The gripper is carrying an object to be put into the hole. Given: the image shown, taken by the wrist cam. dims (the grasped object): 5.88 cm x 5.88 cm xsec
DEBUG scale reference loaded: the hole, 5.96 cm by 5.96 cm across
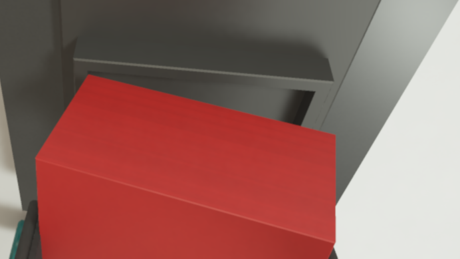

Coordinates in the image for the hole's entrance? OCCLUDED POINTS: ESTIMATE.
(187, 150)

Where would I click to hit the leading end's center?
(190, 187)

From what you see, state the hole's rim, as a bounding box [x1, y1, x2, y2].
[87, 70, 315, 211]

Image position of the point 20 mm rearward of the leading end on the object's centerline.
(172, 248)

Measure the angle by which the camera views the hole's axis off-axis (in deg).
53 deg

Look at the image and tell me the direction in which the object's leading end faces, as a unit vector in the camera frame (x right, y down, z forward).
[0.29, -0.55, 0.79]

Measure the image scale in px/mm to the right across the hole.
3.4

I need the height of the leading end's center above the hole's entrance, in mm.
18 mm

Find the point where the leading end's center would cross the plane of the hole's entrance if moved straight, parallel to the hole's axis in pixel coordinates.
(190, 134)

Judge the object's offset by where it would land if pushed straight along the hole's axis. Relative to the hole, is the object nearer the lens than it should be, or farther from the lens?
Nearer

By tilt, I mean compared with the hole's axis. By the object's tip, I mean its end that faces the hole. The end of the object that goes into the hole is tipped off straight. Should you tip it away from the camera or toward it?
toward

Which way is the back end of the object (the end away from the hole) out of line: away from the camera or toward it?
Toward it

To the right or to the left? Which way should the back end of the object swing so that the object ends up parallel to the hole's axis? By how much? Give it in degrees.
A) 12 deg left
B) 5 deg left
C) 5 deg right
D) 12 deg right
D

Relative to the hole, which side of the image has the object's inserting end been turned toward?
Right

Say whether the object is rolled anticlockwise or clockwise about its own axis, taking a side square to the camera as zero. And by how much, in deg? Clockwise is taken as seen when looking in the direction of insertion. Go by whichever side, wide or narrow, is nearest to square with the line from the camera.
anticlockwise, 3 deg
